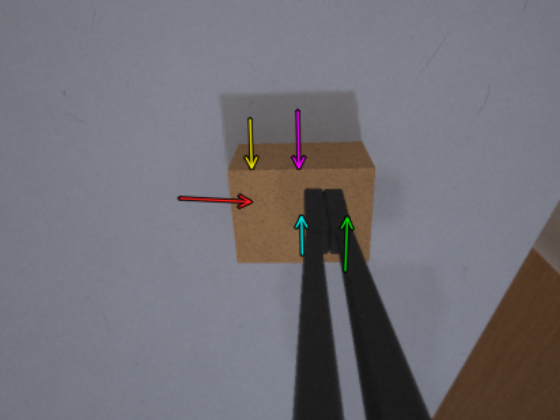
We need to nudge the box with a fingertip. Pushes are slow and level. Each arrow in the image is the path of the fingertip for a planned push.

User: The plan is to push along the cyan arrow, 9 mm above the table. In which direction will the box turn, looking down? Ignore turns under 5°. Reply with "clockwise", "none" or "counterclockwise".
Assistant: none
